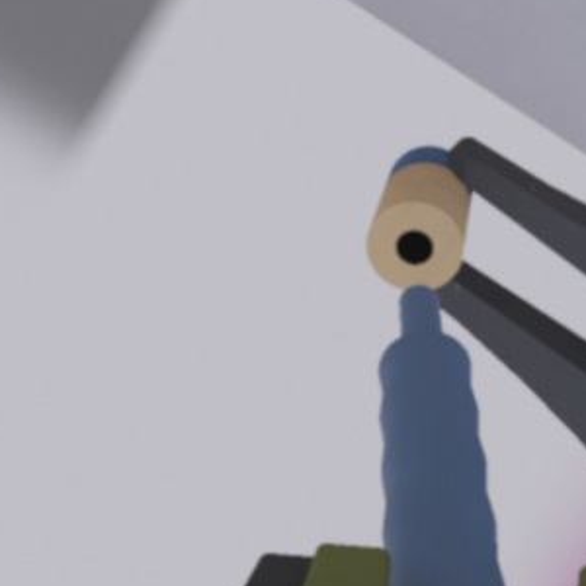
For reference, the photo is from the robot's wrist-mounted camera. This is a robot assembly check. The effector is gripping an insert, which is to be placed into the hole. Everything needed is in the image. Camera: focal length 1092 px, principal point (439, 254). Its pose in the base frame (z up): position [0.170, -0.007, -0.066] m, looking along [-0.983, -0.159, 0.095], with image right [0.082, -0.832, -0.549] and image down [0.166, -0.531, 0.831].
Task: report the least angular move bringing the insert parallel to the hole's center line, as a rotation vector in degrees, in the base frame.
[-3, -1, 9]

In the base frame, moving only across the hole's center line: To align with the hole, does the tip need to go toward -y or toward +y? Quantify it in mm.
+y, 2 mm

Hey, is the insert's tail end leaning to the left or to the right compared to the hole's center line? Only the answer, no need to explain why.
right

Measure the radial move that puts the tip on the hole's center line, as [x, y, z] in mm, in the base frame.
[-0.1, 1.9, 0.5]
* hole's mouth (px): (414, 247)
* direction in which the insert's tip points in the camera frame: [-0.06, -0.47, 0.88]
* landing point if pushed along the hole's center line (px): (429, 253)
